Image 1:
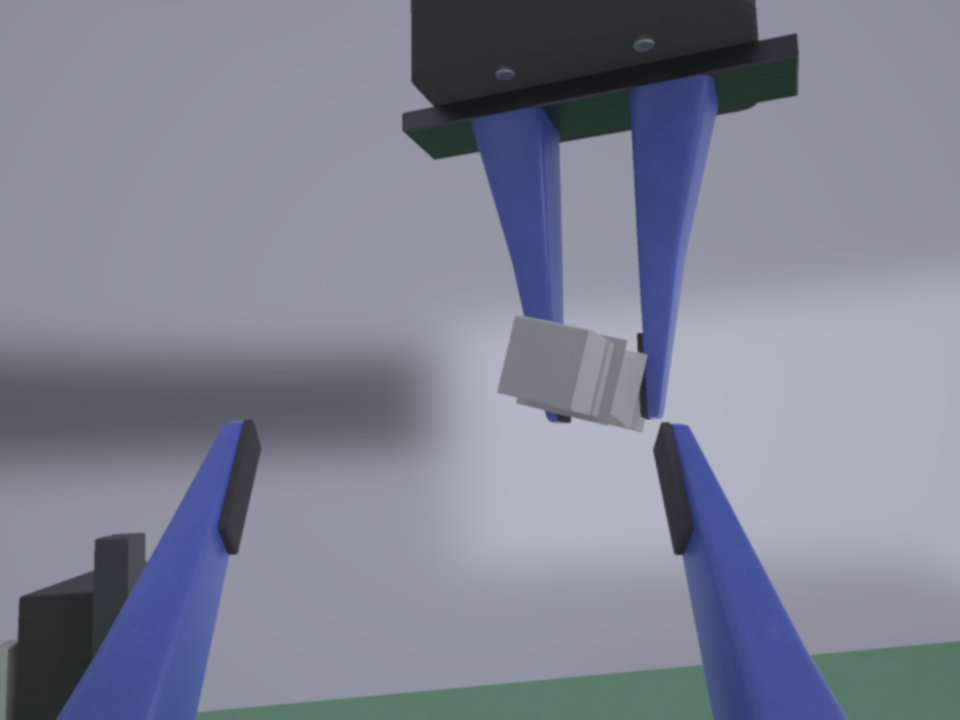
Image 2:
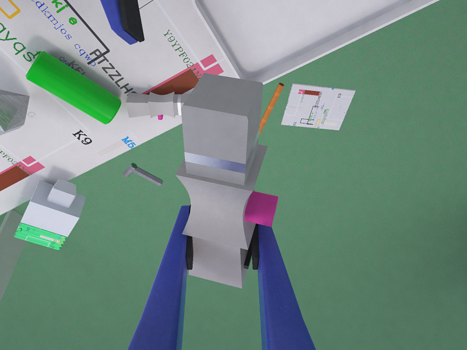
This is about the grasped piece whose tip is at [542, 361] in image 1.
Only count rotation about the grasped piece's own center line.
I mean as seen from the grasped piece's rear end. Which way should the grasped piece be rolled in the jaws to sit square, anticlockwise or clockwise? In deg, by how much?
16.1° clockwise
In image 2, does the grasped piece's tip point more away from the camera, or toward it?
Toward
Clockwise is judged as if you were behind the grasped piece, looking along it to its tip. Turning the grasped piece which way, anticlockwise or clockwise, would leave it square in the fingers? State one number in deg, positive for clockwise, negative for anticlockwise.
16.1
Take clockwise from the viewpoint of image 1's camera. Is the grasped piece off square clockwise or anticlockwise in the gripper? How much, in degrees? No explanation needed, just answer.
16.1° clockwise
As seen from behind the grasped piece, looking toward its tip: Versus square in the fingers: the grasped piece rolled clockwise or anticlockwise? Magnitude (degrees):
16.1° anticlockwise
